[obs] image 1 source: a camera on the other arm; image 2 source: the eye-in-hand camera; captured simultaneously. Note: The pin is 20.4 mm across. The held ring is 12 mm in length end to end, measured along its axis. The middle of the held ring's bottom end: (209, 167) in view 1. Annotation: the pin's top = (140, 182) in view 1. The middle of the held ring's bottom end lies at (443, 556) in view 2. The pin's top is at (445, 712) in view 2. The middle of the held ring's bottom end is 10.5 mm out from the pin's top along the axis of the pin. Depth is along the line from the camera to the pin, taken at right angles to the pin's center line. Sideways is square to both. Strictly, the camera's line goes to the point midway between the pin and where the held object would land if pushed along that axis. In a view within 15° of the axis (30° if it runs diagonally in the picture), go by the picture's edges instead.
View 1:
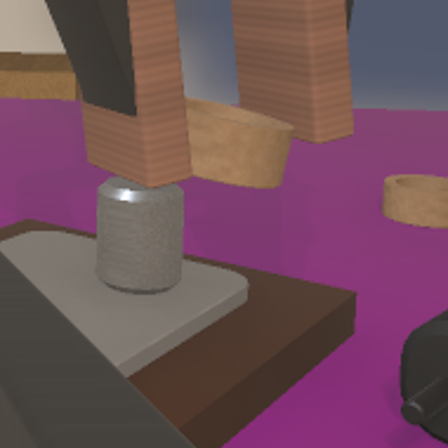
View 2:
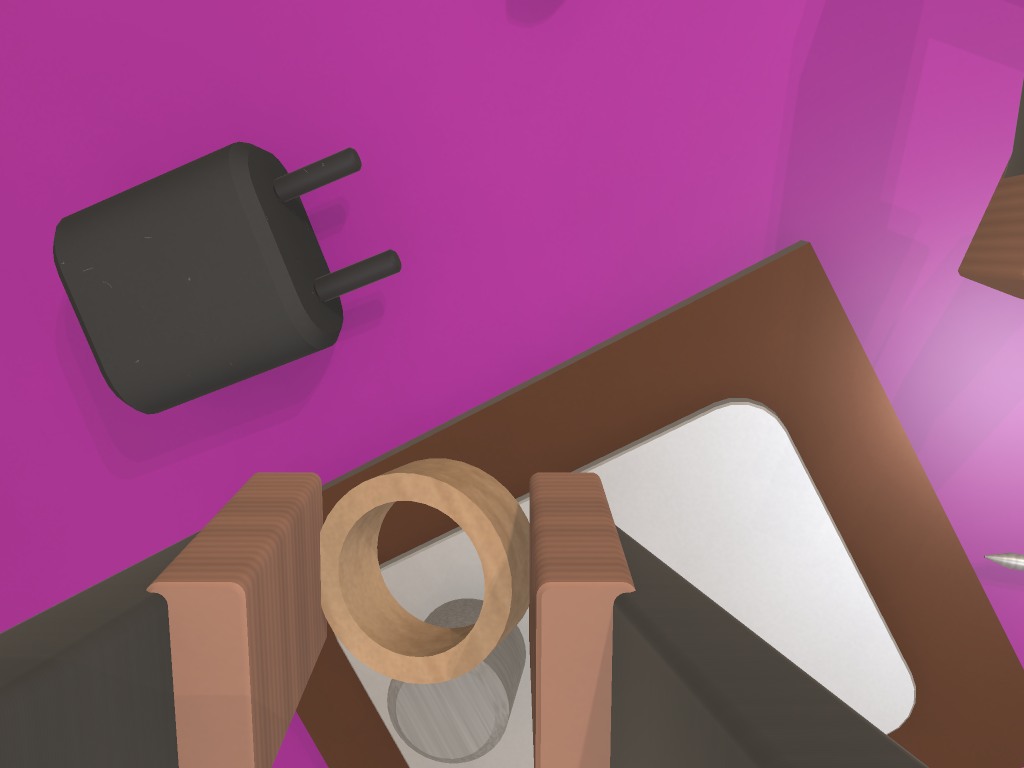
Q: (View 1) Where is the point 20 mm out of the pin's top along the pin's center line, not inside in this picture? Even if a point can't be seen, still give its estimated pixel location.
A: (142, 99)
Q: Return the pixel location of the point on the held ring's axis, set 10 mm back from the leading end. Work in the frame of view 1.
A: (220, 120)
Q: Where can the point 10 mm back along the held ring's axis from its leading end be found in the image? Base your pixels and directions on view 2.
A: (415, 575)
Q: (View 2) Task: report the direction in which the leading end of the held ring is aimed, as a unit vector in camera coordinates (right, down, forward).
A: [0.32, -0.10, 0.94]
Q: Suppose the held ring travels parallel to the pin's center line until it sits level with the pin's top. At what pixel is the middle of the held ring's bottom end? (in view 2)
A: (458, 533)
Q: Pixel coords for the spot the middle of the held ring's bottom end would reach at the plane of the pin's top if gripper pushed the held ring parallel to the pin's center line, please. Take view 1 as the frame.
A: (207, 216)
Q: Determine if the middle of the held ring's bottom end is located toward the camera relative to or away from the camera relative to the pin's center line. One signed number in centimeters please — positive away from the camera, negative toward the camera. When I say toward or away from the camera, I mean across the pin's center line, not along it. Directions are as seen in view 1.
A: -2.7
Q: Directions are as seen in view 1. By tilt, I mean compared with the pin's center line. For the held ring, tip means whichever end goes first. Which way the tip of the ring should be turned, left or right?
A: It should be turned to the right.
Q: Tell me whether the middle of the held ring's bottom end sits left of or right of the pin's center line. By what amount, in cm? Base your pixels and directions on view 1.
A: 1.5 cm right
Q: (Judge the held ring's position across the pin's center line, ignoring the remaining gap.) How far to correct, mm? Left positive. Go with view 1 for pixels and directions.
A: 15 mm
